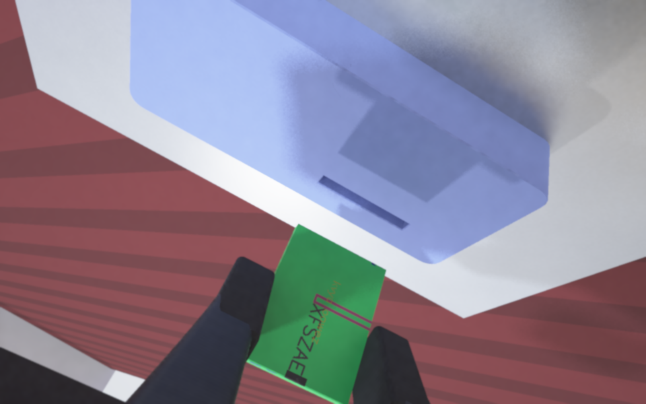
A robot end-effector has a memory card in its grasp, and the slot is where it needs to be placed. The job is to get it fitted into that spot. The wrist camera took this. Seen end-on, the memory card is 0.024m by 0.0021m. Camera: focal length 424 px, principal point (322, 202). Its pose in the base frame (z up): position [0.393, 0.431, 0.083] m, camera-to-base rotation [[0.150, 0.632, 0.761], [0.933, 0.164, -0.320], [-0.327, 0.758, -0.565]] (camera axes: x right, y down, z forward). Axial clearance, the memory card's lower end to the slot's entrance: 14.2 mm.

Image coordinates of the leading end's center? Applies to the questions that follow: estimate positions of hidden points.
(341, 248)
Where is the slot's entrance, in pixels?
(363, 203)
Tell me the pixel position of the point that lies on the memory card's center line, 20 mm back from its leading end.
(313, 325)
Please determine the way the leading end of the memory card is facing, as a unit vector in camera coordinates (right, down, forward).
[0.33, -0.76, 0.56]
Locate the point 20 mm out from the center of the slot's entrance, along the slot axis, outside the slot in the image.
(340, 270)
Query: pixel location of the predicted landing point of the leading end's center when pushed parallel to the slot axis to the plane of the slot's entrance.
(358, 202)
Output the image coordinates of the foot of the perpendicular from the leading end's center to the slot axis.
(347, 249)
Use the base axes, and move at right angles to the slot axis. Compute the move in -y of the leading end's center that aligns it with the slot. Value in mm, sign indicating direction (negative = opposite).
-1.5
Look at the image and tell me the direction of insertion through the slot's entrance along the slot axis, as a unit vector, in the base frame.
[0.00, 0.00, -1.00]
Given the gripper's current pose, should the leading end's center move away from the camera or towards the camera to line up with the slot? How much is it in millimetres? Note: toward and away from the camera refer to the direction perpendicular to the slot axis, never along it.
0.4 mm towards
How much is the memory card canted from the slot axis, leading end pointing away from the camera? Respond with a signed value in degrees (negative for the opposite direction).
0
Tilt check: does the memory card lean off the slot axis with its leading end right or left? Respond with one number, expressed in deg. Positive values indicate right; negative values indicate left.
0
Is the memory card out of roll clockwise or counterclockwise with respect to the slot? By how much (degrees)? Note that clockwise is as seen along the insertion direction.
1° counterclockwise
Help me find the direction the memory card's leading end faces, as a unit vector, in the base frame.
[0.00, 0.00, -1.00]
